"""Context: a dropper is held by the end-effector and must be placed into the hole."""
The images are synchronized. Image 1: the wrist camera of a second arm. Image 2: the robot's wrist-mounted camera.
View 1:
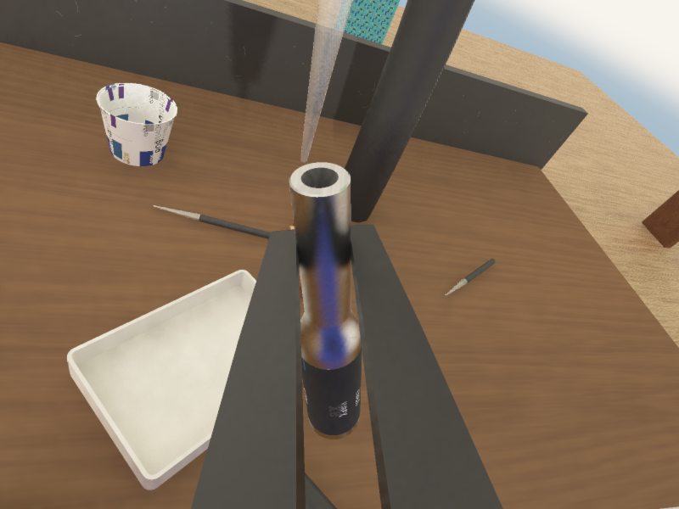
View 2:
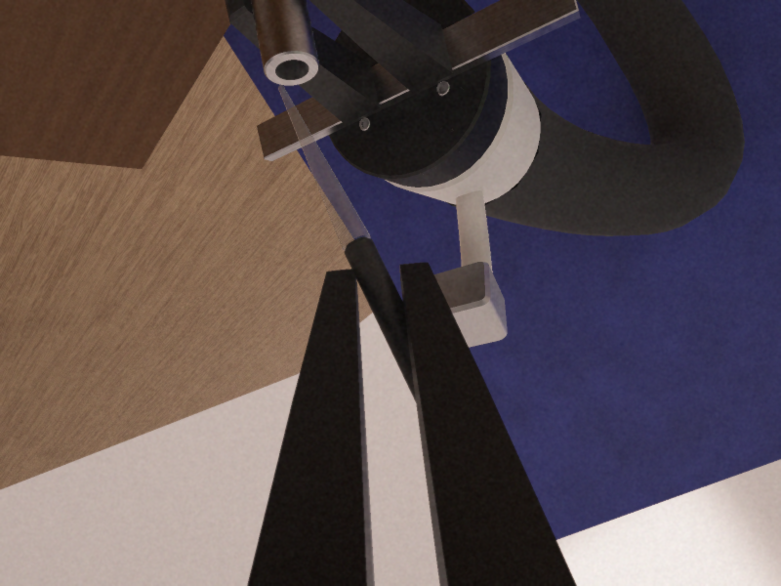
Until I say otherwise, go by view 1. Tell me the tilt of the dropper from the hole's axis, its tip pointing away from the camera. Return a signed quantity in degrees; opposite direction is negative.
+4
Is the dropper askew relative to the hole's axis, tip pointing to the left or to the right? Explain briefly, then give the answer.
Tip at (303, 160)
20 mm back along its center line: (321, 70)
If it were straight, that would be at (295, 65)
The difference has a component of 25.8 px to the right
At about 5.37 px/mm, that's 25.8 / 5.37 = 4.8 mm
Its rear end leans asin(4.8 / 20) = 14° that way, so its tip points to the left
Answer: Left
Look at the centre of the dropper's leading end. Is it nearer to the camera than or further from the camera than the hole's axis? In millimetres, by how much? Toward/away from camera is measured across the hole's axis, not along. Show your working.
View 1: tip at (303, 160), hole at (319, 177)
View 2: tip at (280, 87), hole at (292, 70)
Let g be the gap along the axis, d the offset away from view 1's camera, and s the offset to the right in view 1
s ≈ -3.3 mm
In view 1 it looks 3.9 mm out along the axis: 0.84 g + 0.54 d + 0.01 s = 3.9
In view 2 it looks 3.3 mm out along the axis: 0.84 g - 0.45 d - 0.3 s = 3.3
Solving: g = 3.6 mm, d = 1.6 mm
Answer: 1.6 mm further
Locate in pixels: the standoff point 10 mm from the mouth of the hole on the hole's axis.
(317, 136)
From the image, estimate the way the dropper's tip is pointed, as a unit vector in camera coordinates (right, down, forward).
[-0.23, 0.68, 0.69]
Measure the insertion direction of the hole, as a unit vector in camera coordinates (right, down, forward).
[0.02, 0.73, 0.68]
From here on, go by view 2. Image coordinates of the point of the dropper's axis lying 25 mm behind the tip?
(322, 172)
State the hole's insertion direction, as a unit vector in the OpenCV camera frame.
[-0.21, -0.97, 0.12]
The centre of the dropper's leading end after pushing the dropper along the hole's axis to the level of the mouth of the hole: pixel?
(278, 73)
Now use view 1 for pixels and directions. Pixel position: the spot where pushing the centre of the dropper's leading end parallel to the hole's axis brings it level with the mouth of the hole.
(304, 174)
